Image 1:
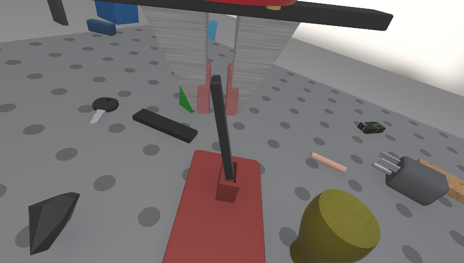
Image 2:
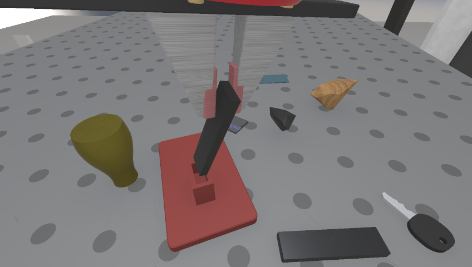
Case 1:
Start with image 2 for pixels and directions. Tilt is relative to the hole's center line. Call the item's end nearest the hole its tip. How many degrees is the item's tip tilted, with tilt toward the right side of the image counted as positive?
-18.9°
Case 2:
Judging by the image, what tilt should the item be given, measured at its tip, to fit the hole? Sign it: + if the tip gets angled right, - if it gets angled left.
18.9°
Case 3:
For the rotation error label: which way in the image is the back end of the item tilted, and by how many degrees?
Right, 18.9°
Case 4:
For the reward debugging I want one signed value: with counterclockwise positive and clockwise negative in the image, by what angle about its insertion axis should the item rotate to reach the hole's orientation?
-5.0°
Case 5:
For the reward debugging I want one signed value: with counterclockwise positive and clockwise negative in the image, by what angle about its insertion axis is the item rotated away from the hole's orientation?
5.0°
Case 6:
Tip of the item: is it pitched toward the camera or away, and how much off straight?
Away, 8.7°
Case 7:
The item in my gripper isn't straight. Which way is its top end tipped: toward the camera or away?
Toward the camera.
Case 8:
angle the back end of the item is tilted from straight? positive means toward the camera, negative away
+8.7°
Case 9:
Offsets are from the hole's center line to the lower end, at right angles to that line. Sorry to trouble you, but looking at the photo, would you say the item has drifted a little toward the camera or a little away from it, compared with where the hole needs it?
away
